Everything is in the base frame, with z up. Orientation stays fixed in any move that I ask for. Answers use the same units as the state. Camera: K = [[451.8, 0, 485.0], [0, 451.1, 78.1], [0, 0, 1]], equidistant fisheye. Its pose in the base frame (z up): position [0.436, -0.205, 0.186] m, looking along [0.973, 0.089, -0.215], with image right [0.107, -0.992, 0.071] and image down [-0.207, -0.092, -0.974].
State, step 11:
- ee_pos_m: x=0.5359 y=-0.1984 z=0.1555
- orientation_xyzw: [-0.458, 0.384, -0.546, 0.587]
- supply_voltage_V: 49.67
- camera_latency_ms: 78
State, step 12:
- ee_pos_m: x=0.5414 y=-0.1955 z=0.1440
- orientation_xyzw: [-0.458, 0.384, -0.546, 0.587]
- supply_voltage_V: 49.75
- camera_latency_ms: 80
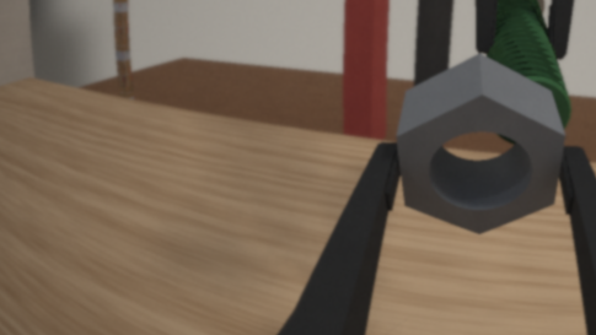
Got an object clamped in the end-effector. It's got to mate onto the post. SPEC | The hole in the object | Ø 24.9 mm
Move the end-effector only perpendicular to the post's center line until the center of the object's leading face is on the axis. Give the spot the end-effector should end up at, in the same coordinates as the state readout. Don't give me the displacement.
x=0.5422 y=-0.2096 z=0.1477
